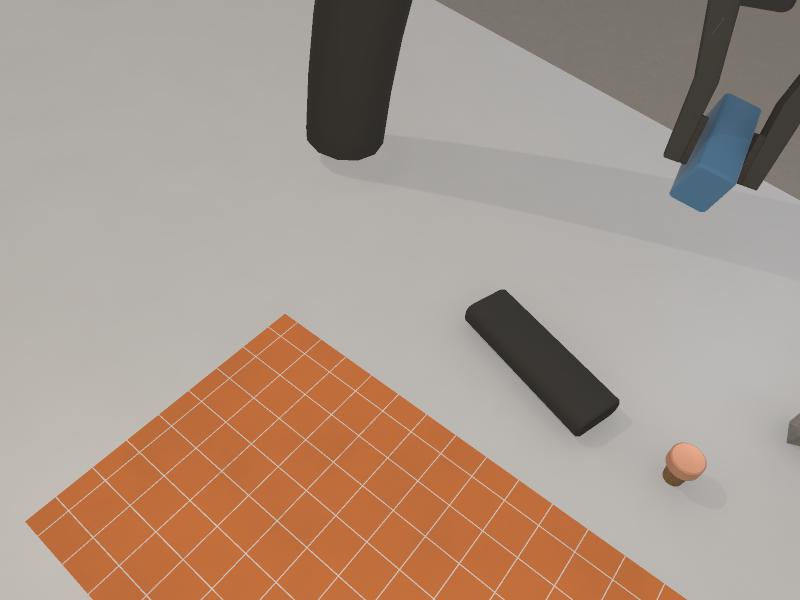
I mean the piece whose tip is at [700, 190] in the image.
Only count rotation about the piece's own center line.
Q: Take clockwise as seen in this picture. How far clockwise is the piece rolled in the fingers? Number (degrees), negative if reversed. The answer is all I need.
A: +10
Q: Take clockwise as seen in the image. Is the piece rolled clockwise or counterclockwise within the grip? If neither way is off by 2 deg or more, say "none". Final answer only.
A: clockwise
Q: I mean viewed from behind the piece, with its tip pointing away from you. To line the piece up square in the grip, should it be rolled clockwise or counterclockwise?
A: clockwise
